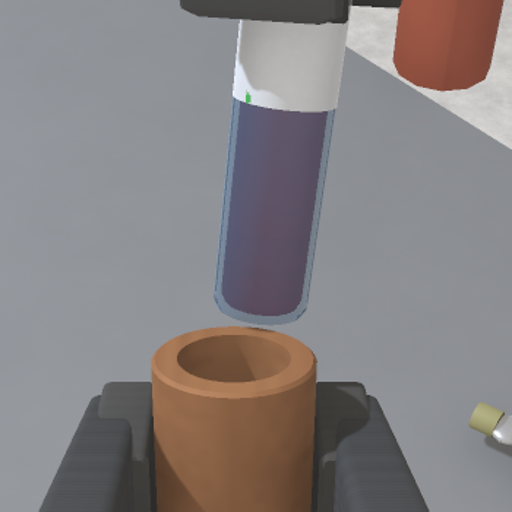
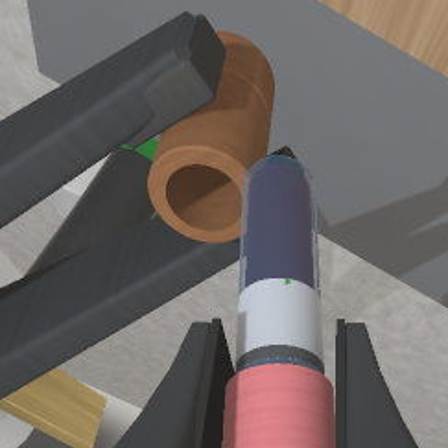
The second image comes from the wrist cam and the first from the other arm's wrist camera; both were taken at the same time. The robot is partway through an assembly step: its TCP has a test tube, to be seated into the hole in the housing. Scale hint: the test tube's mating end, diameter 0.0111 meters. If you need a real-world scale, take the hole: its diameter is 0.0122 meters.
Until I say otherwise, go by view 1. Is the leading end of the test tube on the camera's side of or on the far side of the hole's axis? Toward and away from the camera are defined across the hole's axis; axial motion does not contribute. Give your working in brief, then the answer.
View 1: tip at (259, 308), hole at (234, 357)
View 2: tip at (279, 184), hole at (204, 199)
Let g be the gap along the axis, d the offset away from view 1's camera, and s the offset to the right in view 1
s ≈ 2.8 mm
In view 1 it looks 5.7 mm out along the axis: 0.91 g + 0.42 d - 0.01 s = 5.7
In view 2 it looks -5.5 mm out along the axis: 0.61 g - 0.59 d + 0.52 s = -5.5
Solving: g = 0.6 mm, d = 12.4 mm
Answer: Far side
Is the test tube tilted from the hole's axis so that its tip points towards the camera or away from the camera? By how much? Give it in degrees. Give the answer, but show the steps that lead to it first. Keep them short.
Tip at (259, 308)
30 mm back along its center line: (292, 39)
If it were straight, that would be at (263, 37)
The difference has a component of 0.3 px away from the camera
At about 1.39 px/mm, that's 0.3 / 1.39 = 0.2 mm
Its rear end leans asin(0.2 / 30) = 0° that way
Answer: 0 degrees
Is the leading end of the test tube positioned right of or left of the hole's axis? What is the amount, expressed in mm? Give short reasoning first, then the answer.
Tip at (259, 308), hole at (234, 357)
Gap along the axis ≈ 0.7 mm
Pushed straight in, it lands at (259, 313)
Its miss has a component of 25.3 px right
Scale that way ≈ 8.94 px/mm
Offset = 25.3 / 8.94 = 2.8 mm
Answer: Right, 2.8 mm
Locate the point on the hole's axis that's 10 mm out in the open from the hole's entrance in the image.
(234, 268)
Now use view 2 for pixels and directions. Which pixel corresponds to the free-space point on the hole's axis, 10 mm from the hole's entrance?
(196, 241)
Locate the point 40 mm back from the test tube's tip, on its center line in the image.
(280, 412)
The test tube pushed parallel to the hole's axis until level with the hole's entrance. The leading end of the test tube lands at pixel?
(279, 181)
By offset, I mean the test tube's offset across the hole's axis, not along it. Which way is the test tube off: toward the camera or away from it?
Toward the camera, 6.5 mm.
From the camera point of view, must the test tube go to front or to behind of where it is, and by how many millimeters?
To behind, 6.5 mm
